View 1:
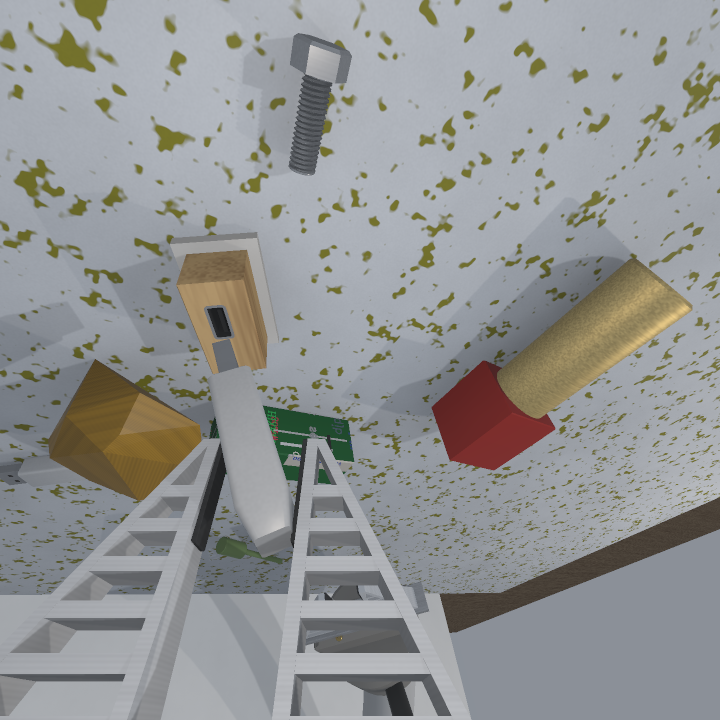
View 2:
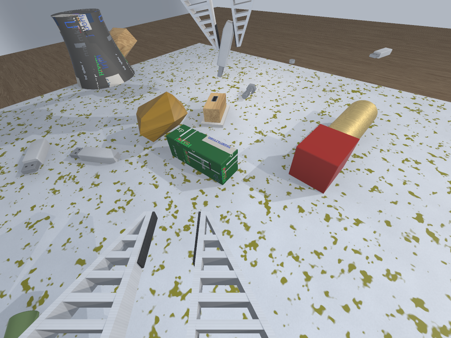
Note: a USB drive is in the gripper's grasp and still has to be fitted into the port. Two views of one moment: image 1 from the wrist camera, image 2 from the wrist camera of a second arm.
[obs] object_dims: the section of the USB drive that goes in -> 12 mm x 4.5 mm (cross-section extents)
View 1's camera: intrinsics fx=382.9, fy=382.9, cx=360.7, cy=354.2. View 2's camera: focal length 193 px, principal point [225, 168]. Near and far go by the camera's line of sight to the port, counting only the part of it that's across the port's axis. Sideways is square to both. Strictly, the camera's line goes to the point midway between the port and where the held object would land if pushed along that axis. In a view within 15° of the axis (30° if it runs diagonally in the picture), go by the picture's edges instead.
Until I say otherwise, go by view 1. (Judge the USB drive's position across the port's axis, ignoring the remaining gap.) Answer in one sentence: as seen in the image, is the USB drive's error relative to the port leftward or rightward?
Its error is rightward.
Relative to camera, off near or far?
Near
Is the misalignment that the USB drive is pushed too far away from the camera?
No
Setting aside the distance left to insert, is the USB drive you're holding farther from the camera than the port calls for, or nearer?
Nearer
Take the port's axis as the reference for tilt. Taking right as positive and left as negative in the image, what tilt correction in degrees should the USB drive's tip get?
14°
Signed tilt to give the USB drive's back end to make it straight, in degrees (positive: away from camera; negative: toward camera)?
+6°
